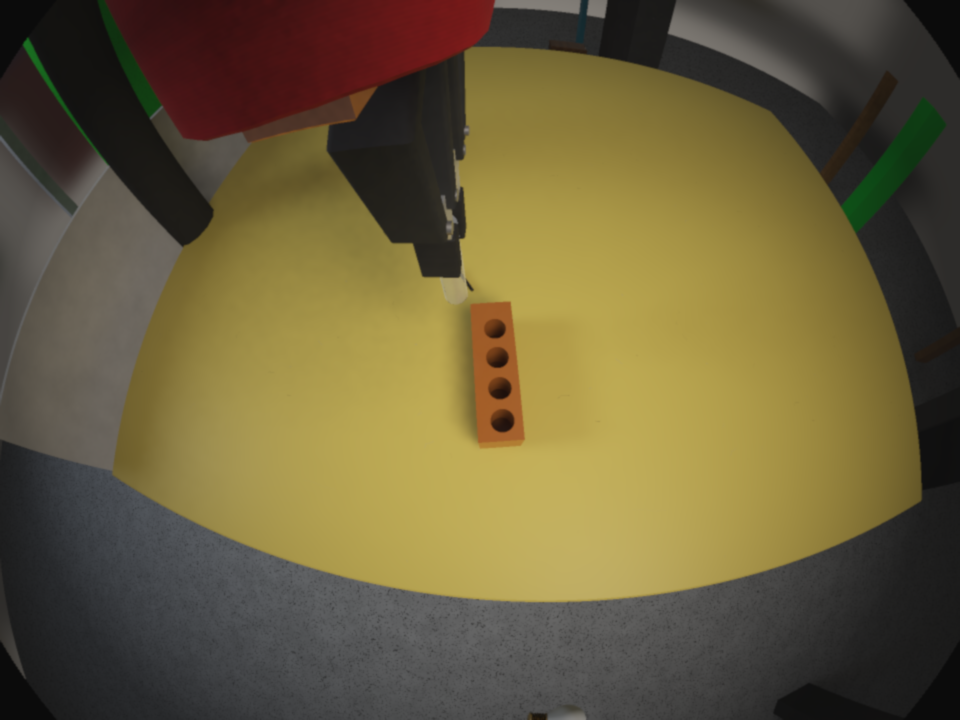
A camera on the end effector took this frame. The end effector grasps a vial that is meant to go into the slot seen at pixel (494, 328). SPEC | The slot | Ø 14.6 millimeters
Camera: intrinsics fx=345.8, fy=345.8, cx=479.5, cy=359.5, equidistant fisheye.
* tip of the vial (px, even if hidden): (456, 295)
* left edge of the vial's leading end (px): (446, 296)
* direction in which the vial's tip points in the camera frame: [0.05, 0.36, 0.93]
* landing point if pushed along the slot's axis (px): (462, 327)
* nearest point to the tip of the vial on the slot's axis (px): (495, 296)

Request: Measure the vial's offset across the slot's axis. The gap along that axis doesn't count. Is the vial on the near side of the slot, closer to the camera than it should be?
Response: No

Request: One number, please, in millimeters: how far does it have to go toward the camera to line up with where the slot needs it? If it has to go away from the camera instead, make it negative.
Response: +3 mm

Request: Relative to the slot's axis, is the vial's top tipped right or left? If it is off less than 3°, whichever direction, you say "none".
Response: none
